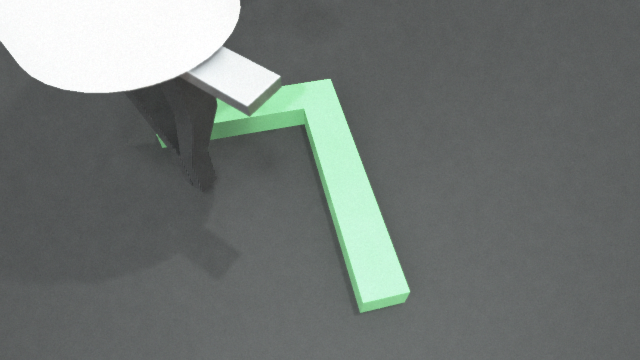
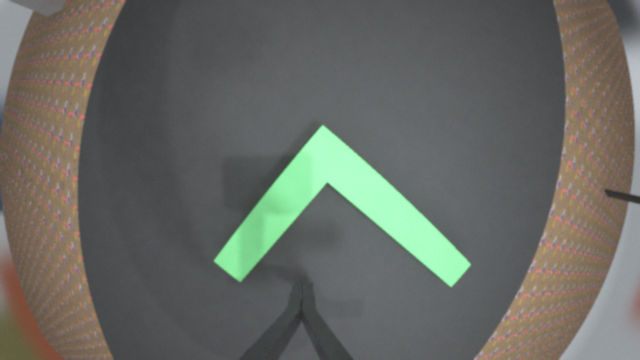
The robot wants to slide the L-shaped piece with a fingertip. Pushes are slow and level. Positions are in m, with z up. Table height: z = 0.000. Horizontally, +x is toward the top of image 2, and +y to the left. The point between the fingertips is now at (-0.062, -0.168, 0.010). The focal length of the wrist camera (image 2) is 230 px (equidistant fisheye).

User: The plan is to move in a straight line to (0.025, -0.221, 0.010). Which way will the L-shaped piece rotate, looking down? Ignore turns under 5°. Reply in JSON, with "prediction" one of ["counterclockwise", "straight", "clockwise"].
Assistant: {"prediction": "straight"}

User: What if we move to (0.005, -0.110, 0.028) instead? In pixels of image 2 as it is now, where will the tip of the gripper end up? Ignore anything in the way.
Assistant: (203, 202)

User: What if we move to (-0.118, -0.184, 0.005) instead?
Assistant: (324, 336)
